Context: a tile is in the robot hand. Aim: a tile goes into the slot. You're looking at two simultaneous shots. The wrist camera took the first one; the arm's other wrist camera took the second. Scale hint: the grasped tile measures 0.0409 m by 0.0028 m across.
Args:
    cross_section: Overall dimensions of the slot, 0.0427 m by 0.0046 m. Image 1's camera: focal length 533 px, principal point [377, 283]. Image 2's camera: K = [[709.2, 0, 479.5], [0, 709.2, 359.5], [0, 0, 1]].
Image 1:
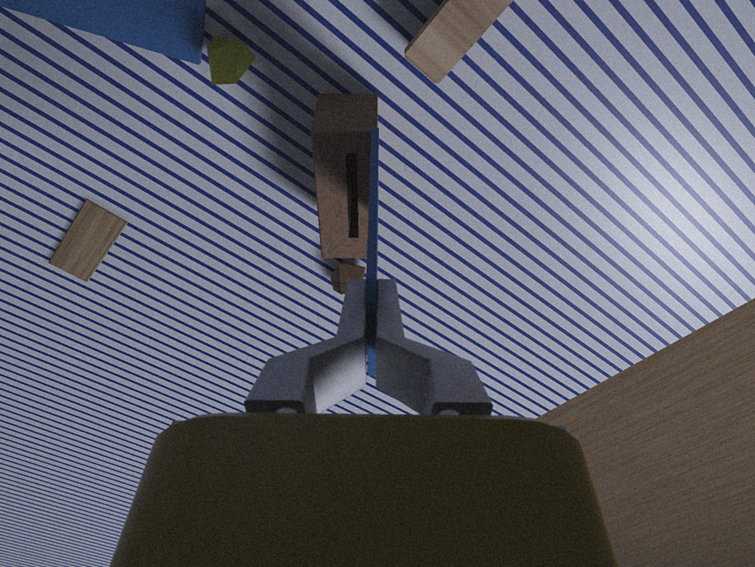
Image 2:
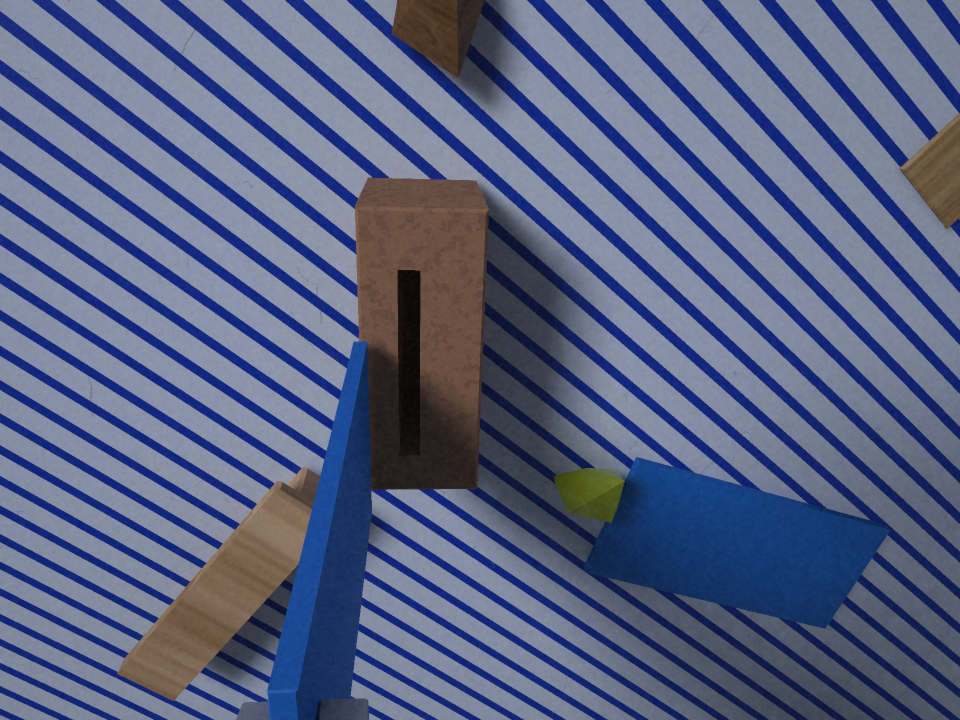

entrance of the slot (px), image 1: [352, 198]
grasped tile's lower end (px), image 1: [375, 174]
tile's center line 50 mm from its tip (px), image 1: [373, 251]
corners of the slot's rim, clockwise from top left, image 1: [345, 153], [356, 153], [358, 238], [348, 238]
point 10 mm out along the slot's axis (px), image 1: [351, 211]
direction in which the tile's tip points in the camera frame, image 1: [0.01, -0.67, 0.74]
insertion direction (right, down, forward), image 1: [0.01, -0.67, 0.74]
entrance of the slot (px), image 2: [409, 368]
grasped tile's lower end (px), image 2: [363, 430]
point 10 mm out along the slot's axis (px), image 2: [408, 388]
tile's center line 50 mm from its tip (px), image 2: [337, 591]
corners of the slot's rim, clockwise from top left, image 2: [397, 269], [420, 270], [419, 455], [399, 455]
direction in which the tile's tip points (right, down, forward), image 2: [-0.07, -0.39, 0.92]
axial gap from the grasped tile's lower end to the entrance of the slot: 3 mm
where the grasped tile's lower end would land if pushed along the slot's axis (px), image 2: [364, 424]
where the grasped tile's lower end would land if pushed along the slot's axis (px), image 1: [375, 170]

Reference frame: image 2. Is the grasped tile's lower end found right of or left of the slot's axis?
left

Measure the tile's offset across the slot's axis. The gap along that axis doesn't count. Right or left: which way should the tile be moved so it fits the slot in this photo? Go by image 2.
right

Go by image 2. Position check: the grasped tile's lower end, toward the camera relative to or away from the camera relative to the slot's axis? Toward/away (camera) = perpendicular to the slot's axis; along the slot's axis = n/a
away
